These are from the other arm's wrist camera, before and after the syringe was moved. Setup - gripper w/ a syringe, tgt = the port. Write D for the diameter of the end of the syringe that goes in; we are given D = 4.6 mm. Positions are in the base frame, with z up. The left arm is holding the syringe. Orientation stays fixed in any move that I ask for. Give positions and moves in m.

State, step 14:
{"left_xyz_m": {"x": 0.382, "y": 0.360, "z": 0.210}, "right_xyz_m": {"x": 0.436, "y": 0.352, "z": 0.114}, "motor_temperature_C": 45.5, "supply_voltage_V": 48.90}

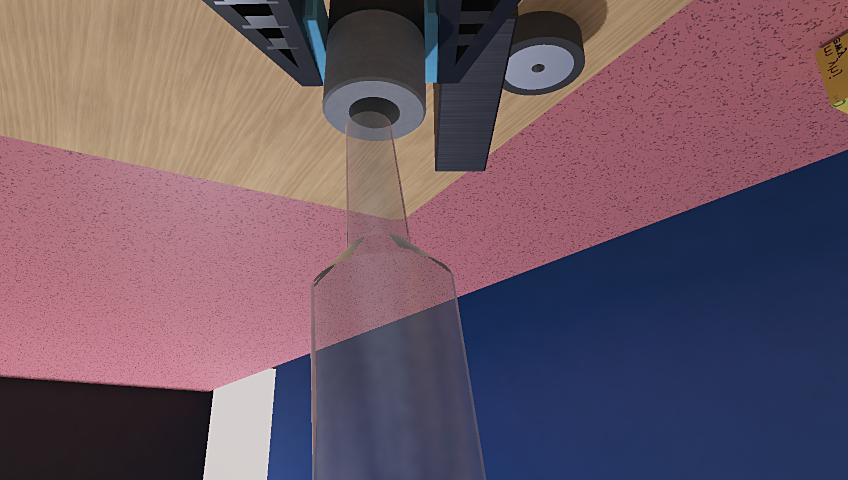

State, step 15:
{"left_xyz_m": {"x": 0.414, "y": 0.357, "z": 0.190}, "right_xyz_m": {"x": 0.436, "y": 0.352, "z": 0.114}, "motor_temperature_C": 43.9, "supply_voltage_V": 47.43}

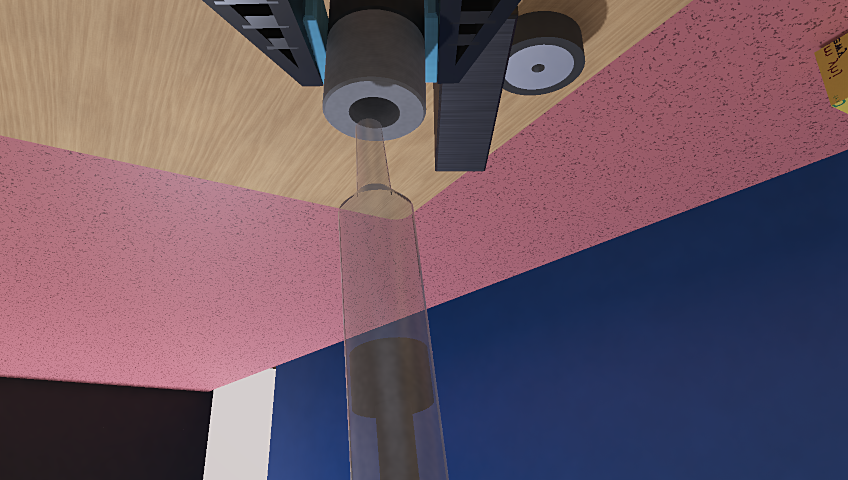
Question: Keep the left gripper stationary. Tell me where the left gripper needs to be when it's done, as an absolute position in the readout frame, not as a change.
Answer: {"x": 0.414, "y": 0.357, "z": 0.190}
